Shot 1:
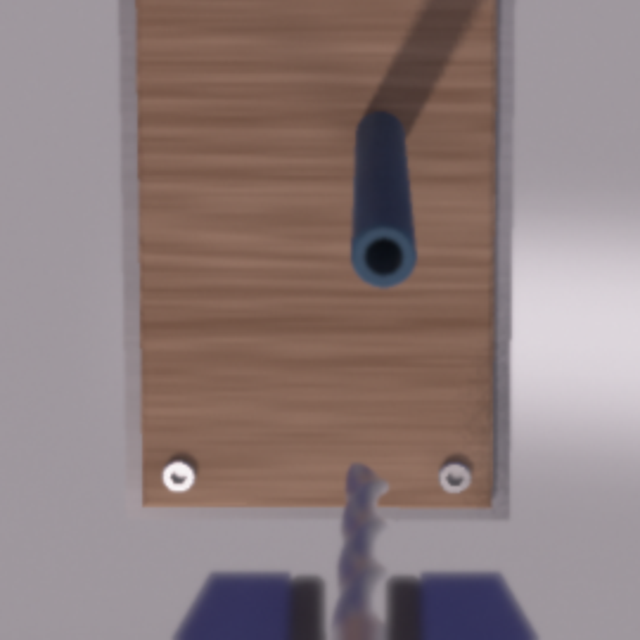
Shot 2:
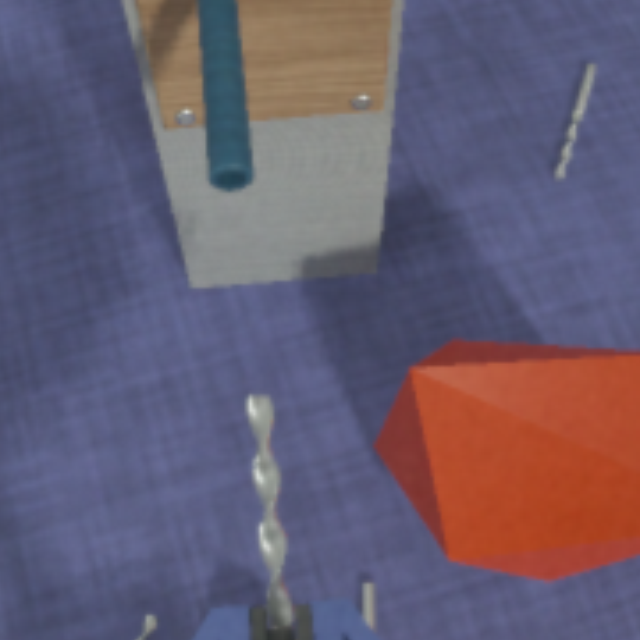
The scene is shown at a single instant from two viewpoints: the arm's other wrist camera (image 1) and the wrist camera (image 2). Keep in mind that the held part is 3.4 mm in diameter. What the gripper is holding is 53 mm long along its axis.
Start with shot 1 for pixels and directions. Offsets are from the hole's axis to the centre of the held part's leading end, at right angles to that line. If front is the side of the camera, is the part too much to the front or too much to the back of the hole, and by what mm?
Too much to the back, 5.7 mm.

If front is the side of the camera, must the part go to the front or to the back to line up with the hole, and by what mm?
To the front, 5.7 mm.

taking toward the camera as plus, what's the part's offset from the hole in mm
-5.7 mm

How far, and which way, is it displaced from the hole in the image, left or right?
1.7 mm left

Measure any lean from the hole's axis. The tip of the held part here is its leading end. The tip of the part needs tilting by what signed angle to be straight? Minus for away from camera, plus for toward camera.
+7°

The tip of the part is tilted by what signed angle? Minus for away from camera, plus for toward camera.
-7°
